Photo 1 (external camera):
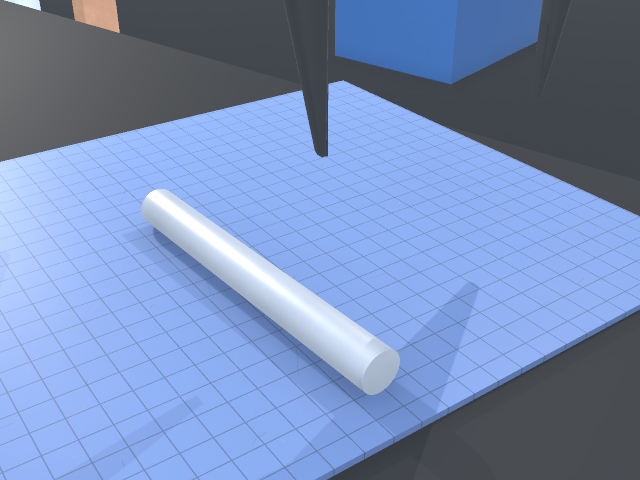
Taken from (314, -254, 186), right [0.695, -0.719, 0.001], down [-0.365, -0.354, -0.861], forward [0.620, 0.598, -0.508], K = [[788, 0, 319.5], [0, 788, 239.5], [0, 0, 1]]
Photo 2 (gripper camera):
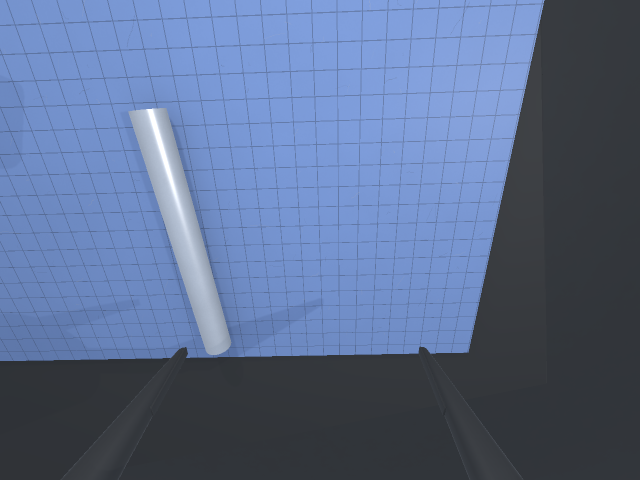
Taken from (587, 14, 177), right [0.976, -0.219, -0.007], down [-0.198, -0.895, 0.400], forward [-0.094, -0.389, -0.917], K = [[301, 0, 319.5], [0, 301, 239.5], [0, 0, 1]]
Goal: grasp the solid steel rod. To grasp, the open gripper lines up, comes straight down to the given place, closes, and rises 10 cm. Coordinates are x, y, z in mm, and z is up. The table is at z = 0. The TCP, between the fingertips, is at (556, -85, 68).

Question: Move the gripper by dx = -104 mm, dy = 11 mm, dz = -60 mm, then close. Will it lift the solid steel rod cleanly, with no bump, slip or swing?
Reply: Yes

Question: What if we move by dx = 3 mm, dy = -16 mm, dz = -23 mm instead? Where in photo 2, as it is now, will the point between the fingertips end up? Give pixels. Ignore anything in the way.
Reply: (316, 341)

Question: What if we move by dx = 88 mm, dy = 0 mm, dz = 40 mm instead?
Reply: (566, 397)

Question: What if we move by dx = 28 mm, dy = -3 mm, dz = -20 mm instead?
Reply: (358, 317)

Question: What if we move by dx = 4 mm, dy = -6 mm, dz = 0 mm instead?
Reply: (314, 358)

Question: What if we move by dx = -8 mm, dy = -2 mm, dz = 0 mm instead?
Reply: (287, 356)

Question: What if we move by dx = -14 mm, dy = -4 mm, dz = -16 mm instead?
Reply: (279, 337)

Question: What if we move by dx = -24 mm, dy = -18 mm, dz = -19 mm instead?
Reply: (270, 355)
